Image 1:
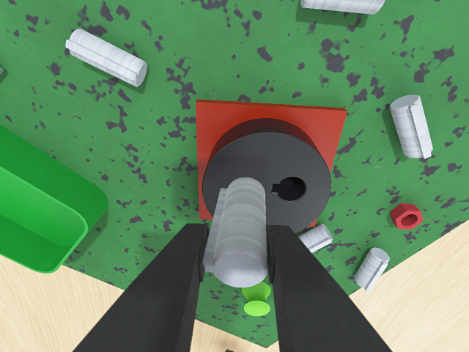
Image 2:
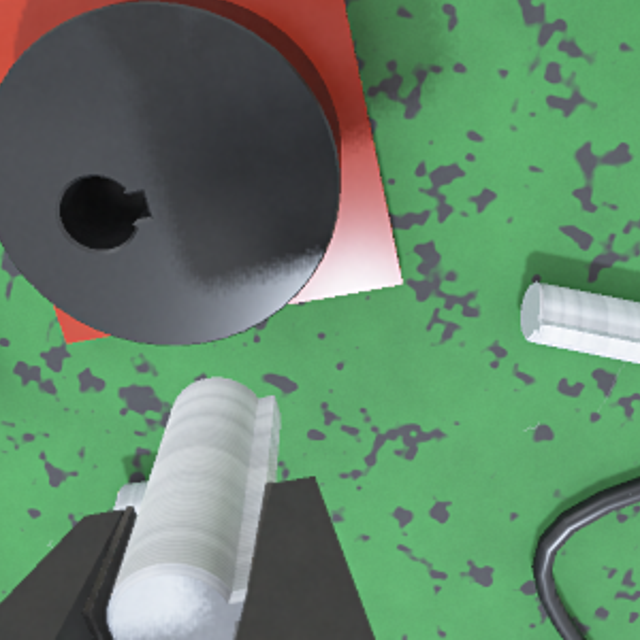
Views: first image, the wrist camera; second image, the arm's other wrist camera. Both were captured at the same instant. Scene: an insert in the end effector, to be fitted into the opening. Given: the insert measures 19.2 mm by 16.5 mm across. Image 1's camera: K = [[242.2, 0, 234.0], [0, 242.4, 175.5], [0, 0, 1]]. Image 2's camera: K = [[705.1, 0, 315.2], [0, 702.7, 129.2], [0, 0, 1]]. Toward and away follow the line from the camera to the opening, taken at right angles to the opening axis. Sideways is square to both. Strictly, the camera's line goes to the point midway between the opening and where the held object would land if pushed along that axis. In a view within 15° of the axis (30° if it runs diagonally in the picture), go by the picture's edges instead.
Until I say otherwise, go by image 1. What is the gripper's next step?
Tilt the insert's back end 3 deg right, pivoting on its leading end. Turn it 2 deg clockwise, as seen from its back end. Shift the insert 23 mm right and 34 mm away from the camera. Then push it straight in.
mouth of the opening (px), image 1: [291, 189]
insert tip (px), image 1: [245, 192]
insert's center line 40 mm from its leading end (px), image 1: [239, 270]
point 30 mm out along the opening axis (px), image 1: [299, 220]
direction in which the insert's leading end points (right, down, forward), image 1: [0.09, -0.51, 0.86]
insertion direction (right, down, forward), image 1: [0.04, -0.50, 0.86]
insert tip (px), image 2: [218, 416]
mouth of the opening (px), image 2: [97, 215]
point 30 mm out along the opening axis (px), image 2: [44, 271]
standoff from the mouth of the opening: 46 mm
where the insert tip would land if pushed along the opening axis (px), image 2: [252, 292]
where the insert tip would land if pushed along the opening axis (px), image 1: [246, 149]
